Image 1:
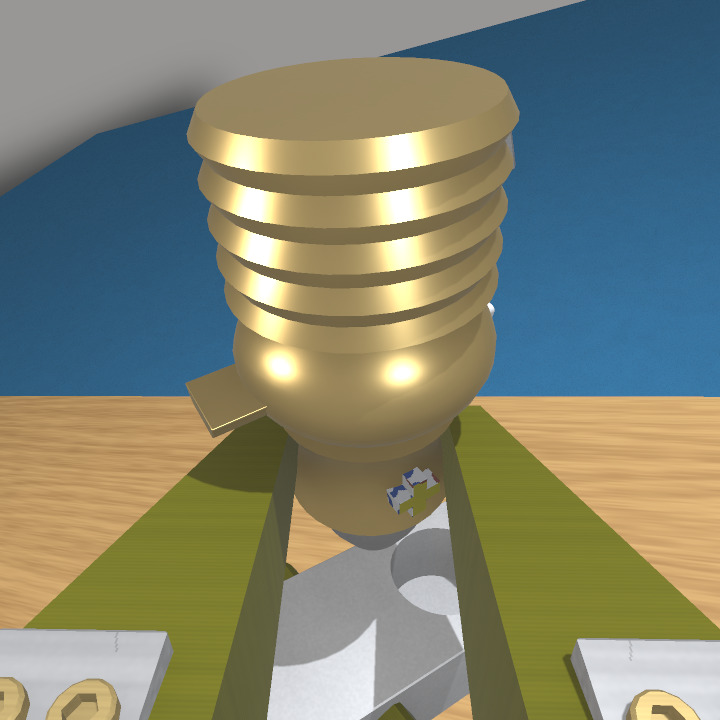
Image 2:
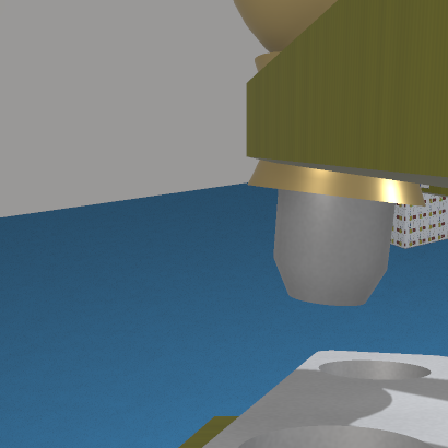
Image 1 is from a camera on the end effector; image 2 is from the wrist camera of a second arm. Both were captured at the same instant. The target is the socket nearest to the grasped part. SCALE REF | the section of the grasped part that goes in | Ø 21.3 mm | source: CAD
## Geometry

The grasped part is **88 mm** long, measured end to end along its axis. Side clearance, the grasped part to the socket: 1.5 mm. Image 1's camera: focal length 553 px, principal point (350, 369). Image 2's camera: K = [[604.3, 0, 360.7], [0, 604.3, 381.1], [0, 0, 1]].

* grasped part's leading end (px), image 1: (373, 521)
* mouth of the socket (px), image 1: (441, 568)
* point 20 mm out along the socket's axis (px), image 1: (448, 508)
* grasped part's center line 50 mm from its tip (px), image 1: (363, 341)
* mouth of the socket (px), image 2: (374, 369)
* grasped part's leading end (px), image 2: (327, 298)
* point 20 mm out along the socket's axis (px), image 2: (378, 275)
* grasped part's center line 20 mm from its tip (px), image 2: (338, 188)
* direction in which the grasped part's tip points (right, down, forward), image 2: [-0.12, 0.95, 0.29]
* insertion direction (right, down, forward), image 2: [-0.04, 0.98, 0.19]
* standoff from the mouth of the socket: 15.5 mm
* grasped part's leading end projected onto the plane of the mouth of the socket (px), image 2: (324, 378)
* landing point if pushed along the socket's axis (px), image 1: (373, 566)

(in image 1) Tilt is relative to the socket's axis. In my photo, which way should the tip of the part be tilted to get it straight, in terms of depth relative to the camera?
Toward the camera

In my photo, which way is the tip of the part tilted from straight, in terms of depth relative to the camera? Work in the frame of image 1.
Away from the camera

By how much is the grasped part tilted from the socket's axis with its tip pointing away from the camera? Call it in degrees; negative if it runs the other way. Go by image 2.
6
